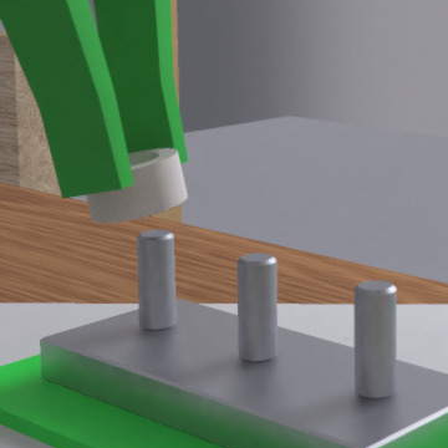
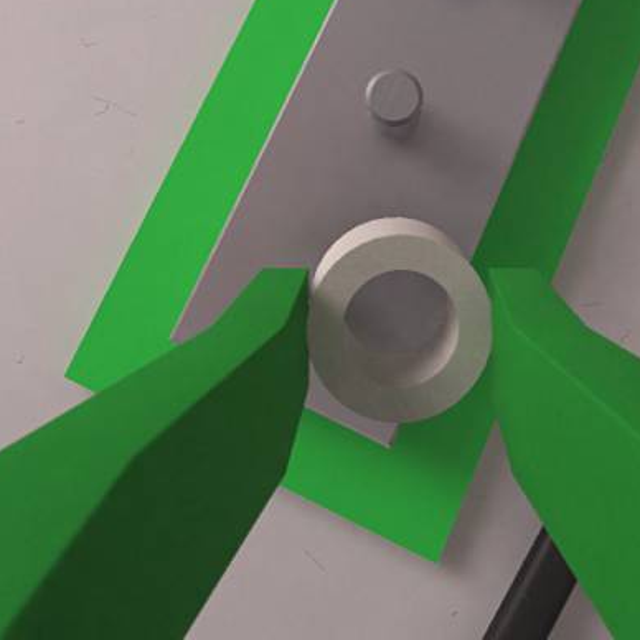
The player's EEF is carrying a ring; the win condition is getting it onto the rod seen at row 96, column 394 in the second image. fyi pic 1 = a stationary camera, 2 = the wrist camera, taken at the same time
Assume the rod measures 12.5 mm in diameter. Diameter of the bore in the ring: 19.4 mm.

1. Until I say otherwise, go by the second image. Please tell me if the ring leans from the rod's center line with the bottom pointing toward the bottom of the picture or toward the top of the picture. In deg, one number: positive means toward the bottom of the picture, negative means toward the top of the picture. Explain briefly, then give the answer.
Bottom at (394, 300)
10 mm back along its center line: (398, 317)
If it were straight, that would be at (393, 307)
The difference has a component of 10.1 px toward the bottom of the picture
At about 6.05 px/mm, that's 10.1 / 6.05 = 1.7 mm
Its tail end leans asin(1.7 / 10) = 10° that way, so its bottom points toward the top of the picture
=> -10
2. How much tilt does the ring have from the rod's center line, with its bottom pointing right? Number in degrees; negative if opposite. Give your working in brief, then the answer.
Bottom at (394, 300)
10 mm back along its center line: (398, 317)
If it were straight, that would be at (393, 307)
The difference has a component of 4.4 px right
At about 5.8 px/mm, that's 4.4 / 5.8 = 0.8 mm
Its tail end leans asin(0.8 / 10) = 5° that way, so its bottom points left
=> -5
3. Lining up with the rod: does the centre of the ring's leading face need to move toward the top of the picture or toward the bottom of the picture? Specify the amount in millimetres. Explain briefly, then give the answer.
Bottom at (394, 300), rod at (394, 96)
Gap along the axis ≈ 13.8 mm
Pushed straight on, it lands at (394, 293)
Its miss has a component of 196.2 px toward the bottom of the picture
Scale that way ≈ 4.9 px/mm
Offset = 196.2 / 4.9 = 40.0 mm
=> Up, 40.0 mm
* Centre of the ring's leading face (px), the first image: (140, 208)
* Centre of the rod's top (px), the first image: (256, 257)
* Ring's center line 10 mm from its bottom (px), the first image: (133, 178)
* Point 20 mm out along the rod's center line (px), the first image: (255, 195)
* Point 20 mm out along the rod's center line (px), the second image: (393, 82)
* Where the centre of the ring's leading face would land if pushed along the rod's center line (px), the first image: (141, 249)
